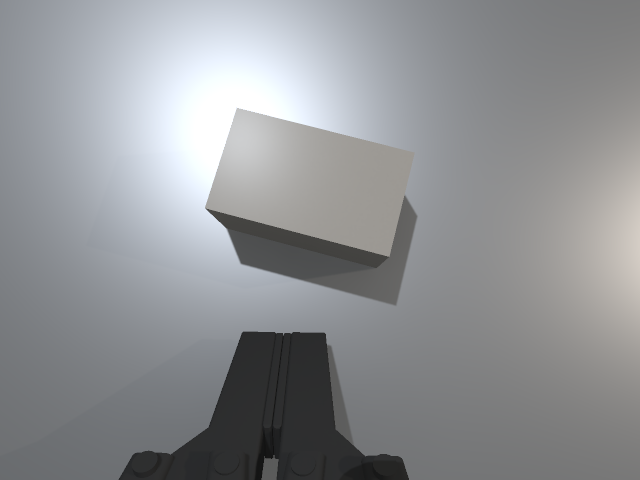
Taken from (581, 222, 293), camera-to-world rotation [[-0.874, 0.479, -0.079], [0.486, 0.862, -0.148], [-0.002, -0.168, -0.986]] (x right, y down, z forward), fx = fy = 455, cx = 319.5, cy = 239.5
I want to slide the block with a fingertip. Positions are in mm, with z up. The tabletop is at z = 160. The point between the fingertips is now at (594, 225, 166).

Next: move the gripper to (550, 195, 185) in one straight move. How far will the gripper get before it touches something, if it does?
About 24 mm

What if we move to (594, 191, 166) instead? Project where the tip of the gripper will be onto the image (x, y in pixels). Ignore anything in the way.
(227, 240)

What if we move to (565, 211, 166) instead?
(352, 254)

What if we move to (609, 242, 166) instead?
(266, 434)
